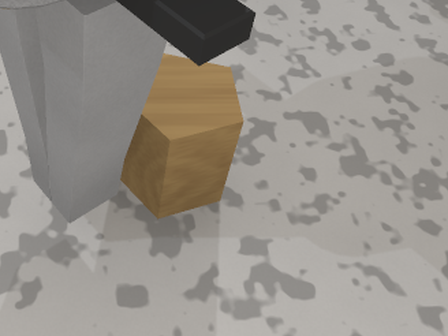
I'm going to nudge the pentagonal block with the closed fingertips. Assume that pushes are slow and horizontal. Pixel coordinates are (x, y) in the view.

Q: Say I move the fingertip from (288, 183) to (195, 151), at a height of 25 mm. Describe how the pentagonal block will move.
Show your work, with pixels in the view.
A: In the view, it goes mostly left.
The center of mass is at (176, 136). Projected to the push's height, it's at (179, 124).
The push's line passes below the center of mass.
Pushing left, below the center of mass, turns it clockwise.
Answer: It slides, and turns clockwise by about 15° (seen from above).
